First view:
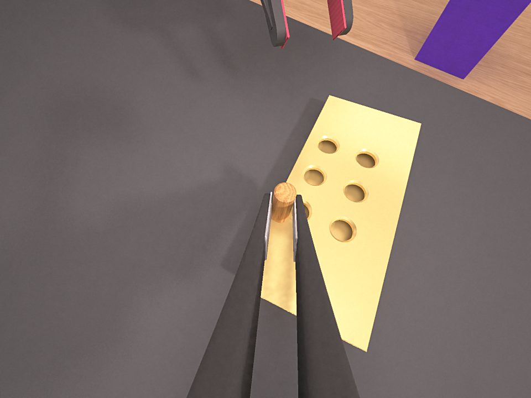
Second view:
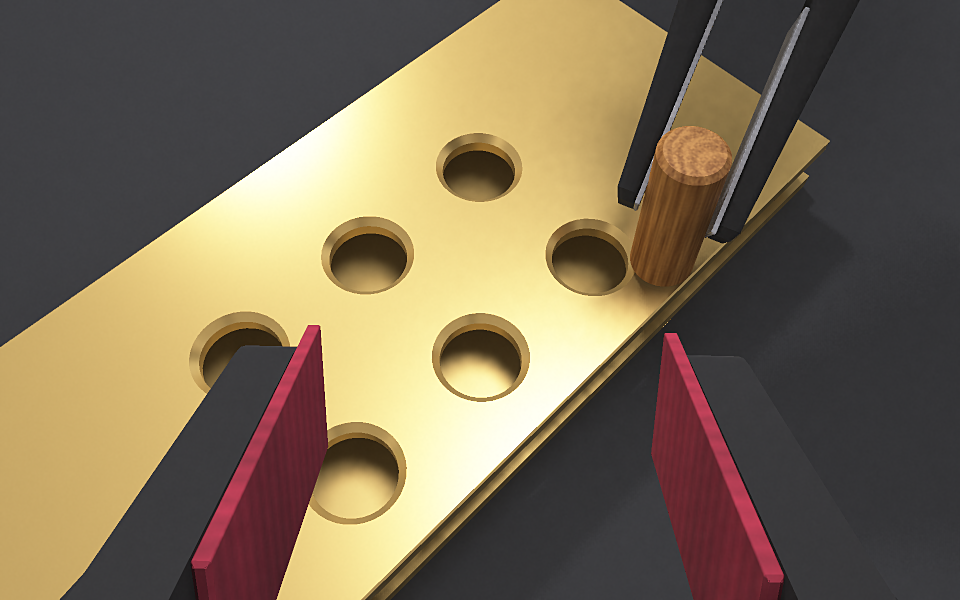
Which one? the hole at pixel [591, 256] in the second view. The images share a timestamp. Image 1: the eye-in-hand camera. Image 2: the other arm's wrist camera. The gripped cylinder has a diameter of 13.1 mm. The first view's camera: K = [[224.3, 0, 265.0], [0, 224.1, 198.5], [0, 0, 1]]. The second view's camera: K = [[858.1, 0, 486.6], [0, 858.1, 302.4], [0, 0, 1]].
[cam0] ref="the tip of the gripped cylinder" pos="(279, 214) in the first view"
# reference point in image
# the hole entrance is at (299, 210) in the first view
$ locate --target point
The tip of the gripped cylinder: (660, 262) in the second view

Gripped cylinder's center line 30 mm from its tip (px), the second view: (688, 172)
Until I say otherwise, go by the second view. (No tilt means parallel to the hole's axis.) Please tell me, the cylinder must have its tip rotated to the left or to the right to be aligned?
To the left.
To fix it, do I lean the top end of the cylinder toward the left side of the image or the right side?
Right side
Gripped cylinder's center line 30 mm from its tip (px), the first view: (284, 195)
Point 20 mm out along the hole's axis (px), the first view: (302, 198)
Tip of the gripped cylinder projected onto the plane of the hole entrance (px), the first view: (279, 214)
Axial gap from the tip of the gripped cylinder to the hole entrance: 0.4 mm
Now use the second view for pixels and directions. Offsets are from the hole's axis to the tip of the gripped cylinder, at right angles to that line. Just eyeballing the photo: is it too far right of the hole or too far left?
It's too far right.
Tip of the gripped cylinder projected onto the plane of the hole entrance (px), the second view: (660, 263)
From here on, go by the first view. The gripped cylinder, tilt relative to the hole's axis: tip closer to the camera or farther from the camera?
Closer
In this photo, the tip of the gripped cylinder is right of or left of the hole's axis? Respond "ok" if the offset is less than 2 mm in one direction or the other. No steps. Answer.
Left
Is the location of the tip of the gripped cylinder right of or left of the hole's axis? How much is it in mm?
Left, 12.7 mm
